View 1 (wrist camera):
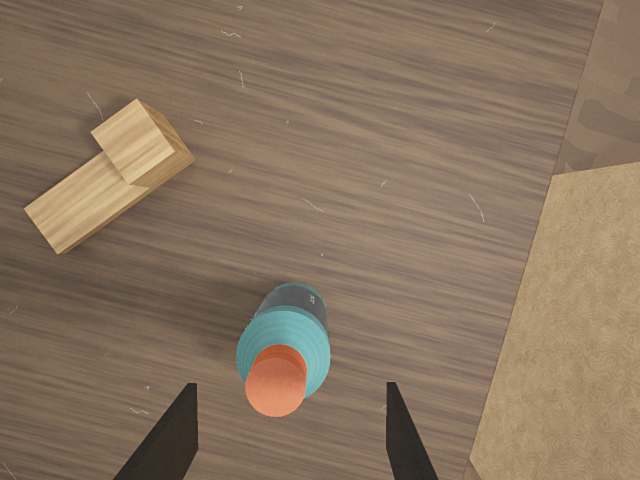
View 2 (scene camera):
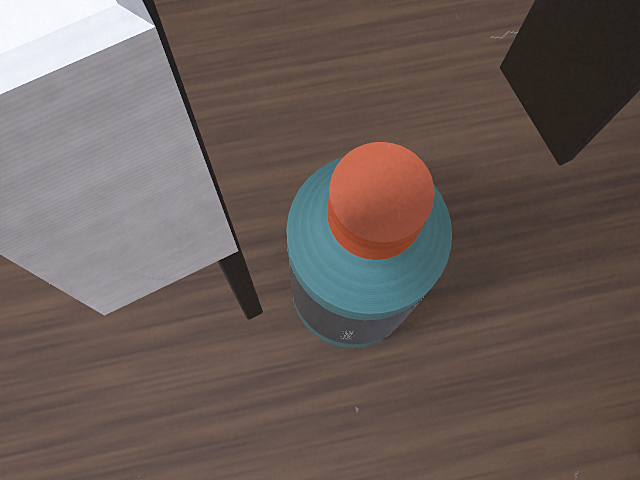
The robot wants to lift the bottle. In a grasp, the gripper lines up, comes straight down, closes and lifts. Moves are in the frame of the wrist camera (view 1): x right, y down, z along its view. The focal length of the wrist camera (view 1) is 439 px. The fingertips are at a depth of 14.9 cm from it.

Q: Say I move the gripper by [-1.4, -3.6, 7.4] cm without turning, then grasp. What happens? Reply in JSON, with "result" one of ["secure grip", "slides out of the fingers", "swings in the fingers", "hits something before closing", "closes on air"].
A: {"result": "closes on air"}
